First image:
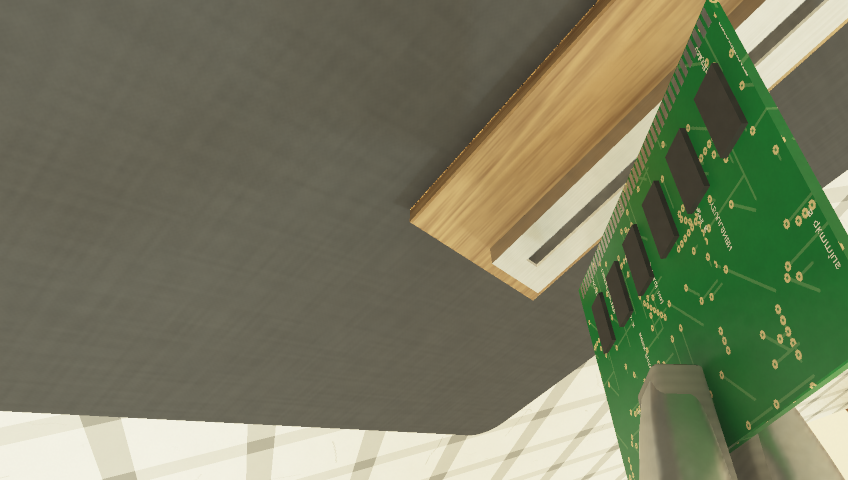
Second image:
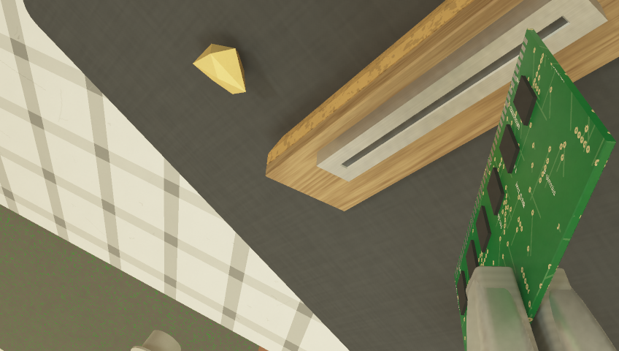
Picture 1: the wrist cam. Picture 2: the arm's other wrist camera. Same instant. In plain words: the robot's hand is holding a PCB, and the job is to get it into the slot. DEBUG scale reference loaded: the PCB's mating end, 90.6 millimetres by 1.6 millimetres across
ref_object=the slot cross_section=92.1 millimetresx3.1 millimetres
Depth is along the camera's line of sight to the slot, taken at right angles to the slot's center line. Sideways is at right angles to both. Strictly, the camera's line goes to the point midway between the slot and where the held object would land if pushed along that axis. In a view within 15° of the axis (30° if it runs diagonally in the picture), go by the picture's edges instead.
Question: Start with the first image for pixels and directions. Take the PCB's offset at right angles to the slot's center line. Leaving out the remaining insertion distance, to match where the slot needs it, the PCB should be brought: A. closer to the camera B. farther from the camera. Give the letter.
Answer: B

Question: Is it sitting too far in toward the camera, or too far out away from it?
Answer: Too far in toward the camera

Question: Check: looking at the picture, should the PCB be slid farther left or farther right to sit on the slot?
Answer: Farther right

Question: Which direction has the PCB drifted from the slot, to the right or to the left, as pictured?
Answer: It has drifted to the left.

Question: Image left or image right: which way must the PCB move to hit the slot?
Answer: Image right

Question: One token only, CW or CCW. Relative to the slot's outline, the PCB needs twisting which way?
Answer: CW

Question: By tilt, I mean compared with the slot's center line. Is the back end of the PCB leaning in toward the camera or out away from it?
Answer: away

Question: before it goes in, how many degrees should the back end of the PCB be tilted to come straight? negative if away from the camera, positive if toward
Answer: +20°

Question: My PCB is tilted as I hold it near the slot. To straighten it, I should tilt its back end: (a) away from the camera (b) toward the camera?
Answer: b
